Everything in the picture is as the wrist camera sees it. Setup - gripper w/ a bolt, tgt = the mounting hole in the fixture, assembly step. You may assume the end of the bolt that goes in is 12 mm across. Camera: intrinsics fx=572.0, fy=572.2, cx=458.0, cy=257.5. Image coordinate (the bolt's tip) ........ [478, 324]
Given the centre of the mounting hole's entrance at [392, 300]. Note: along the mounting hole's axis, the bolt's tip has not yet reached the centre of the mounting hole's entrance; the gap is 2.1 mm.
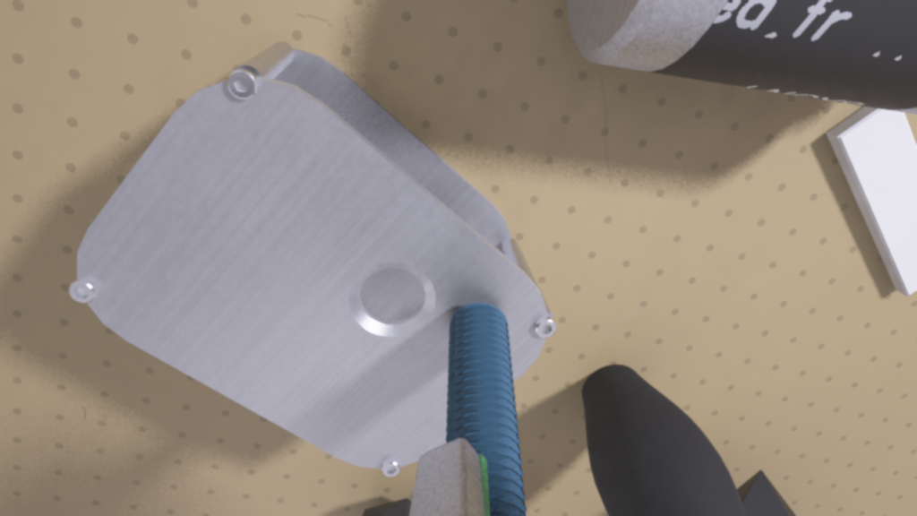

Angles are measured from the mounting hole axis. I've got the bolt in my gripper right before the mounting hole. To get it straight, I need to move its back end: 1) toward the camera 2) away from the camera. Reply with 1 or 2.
1
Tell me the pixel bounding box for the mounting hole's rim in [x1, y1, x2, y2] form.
[359, 271, 425, 328]
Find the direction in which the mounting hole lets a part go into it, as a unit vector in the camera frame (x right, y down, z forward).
[-0.11, -0.44, 0.89]
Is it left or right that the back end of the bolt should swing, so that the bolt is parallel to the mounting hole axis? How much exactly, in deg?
Right, 8°
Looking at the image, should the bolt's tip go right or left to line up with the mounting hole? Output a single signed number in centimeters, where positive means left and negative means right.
1.63
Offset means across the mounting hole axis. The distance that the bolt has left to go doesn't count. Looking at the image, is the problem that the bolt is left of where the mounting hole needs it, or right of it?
It's right of it.
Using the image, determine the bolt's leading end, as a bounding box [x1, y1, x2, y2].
[450, 301, 506, 345]
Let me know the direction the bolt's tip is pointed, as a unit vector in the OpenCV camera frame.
[0.01, -0.55, 0.83]
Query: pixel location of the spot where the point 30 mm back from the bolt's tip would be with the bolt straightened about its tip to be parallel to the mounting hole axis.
[506, 429]
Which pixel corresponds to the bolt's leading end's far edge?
[481, 345]
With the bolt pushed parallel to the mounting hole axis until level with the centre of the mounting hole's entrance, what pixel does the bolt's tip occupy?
[477, 318]
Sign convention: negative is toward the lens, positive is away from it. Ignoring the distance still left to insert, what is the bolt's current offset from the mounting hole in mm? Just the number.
7.2
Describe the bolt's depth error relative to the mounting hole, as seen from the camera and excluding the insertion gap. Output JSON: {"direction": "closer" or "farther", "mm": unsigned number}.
{"direction": "farther", "mm": 7.2}
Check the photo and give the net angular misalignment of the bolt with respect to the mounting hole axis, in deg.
10°
